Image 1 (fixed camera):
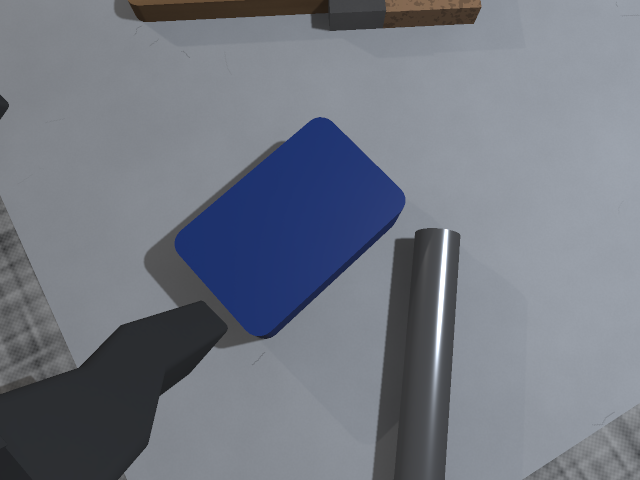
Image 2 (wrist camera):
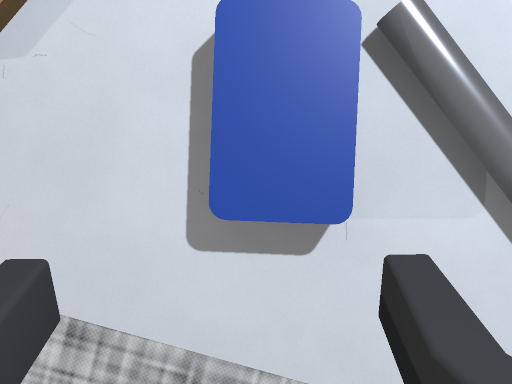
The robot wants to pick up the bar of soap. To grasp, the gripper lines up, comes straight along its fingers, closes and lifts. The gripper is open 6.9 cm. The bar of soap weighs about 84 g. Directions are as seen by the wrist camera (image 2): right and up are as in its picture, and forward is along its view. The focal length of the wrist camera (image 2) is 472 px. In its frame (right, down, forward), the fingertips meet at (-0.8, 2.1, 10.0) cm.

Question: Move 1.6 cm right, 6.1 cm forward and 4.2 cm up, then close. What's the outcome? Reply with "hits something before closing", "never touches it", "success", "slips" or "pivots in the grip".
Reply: never touches it

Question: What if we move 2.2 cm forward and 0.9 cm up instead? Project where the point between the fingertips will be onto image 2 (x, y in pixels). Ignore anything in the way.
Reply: (224, 237)

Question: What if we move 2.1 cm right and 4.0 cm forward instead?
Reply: (300, 260)

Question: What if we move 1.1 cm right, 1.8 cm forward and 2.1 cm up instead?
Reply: (267, 189)

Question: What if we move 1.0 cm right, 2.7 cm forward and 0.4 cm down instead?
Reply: (264, 282)
